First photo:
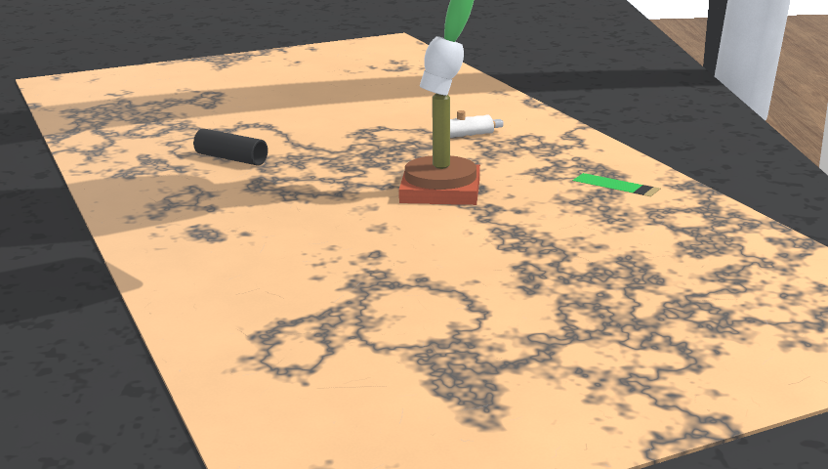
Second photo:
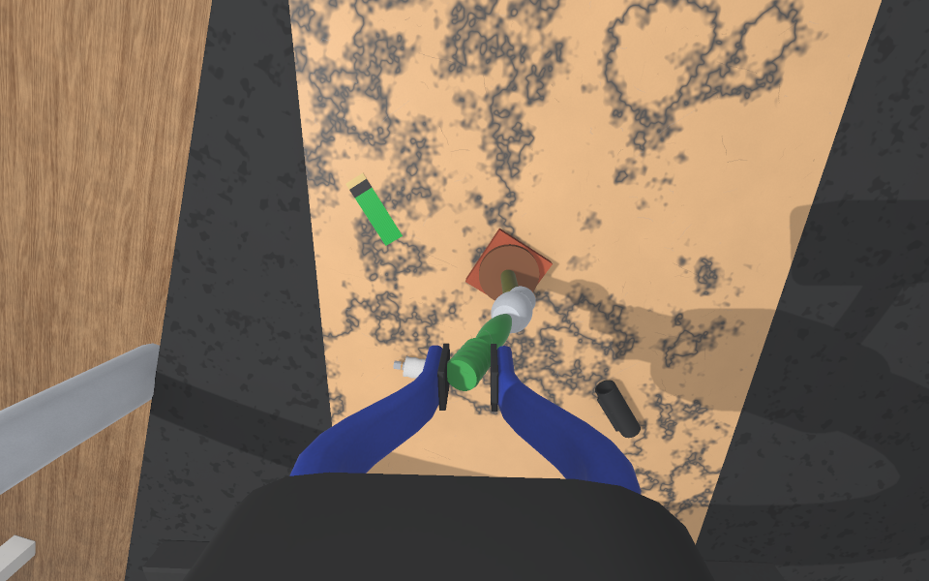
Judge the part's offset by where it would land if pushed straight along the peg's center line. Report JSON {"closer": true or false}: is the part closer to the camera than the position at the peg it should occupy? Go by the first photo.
{"closer": true}

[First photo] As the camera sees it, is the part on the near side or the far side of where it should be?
the near side

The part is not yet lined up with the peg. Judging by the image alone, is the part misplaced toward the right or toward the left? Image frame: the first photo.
Toward the left

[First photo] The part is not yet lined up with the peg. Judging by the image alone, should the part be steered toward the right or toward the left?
Toward the right

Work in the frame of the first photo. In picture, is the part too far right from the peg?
No

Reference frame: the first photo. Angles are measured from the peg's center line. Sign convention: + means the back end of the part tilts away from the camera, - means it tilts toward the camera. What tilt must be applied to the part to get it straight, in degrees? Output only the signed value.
-10

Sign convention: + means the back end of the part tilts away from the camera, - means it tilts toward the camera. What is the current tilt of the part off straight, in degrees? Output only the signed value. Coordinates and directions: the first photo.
+10

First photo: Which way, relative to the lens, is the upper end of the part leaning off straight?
Away from the lens

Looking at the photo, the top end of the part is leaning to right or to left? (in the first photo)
right

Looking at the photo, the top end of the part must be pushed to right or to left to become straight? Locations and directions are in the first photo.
left

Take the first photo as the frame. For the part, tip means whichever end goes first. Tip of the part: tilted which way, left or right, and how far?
18° to the left
